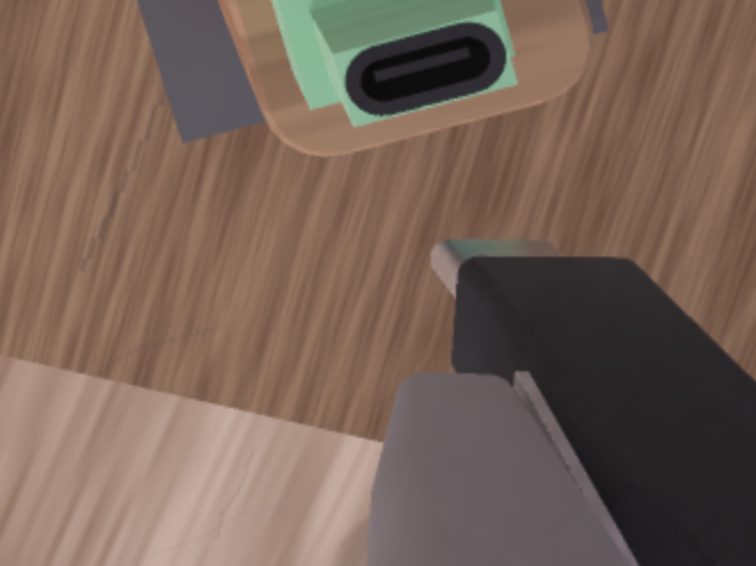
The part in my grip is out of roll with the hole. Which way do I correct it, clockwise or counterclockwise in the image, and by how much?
Counterclockwise, by 18.9°.
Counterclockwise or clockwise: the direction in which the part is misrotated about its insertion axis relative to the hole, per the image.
clockwise
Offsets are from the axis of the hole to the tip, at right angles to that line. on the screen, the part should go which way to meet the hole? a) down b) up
b
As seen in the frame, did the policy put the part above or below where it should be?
Below
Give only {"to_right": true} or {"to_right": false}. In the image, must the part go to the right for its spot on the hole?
{"to_right": false}
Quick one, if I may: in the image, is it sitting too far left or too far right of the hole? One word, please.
right
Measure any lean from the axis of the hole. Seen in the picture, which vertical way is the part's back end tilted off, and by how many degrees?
Up, 3.1°
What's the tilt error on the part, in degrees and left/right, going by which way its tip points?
4.7° left
